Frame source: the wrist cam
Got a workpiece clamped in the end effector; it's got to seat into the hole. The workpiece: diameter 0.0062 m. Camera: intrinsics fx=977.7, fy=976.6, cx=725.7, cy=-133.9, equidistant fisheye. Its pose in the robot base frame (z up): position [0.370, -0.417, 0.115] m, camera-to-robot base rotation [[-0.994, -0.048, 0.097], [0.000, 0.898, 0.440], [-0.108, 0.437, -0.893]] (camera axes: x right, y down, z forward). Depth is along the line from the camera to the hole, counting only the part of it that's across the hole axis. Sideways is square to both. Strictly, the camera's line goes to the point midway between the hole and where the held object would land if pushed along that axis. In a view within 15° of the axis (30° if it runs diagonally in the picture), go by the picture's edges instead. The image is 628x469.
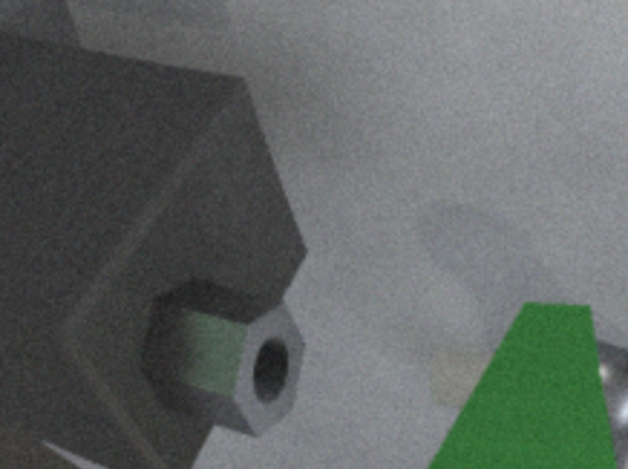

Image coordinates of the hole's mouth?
x=271, y=370

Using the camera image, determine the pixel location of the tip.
x=441, y=376

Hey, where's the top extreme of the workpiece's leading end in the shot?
x=446, y=347

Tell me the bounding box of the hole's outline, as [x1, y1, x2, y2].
[252, 335, 288, 403]

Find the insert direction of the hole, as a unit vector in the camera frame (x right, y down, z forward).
[-0.99, -0.05, 0.10]

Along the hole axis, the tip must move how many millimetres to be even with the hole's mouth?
18.8 mm

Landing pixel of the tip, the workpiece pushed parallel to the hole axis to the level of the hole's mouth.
x=278, y=339

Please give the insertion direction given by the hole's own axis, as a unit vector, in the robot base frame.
[1.00, 0.00, 0.00]

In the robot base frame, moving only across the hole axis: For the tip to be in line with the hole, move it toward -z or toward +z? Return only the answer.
+z

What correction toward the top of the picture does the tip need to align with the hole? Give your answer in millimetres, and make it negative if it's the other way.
-3.5

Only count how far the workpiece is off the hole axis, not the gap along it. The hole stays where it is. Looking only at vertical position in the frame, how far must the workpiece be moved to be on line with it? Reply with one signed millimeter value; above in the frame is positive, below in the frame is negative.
-3.5 mm

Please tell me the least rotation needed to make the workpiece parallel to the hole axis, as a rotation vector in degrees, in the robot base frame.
[0, 0, 0]

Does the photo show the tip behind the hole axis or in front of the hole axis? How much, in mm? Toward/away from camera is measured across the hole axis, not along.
behind, 0.2 mm
